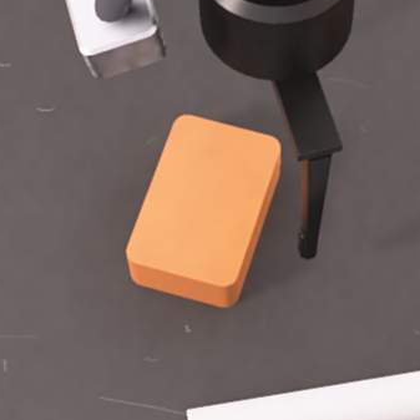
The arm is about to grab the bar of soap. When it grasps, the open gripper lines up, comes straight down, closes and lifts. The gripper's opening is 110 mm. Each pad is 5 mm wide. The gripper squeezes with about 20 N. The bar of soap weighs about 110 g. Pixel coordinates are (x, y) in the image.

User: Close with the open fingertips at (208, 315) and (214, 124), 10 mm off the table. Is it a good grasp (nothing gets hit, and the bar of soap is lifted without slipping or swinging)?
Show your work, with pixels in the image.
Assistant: Way in: clear.
The fingers overlap it by 17 mm from their tips.
Width at the pads: 93 mm
Once gripped, the pads press on it about 15° from head-on.
Weight: about 110 g
Center of mass: (205, 210), 3 mm horizontally from the middle of where it's gripped
The pads can hold that.
Answer: Yes.
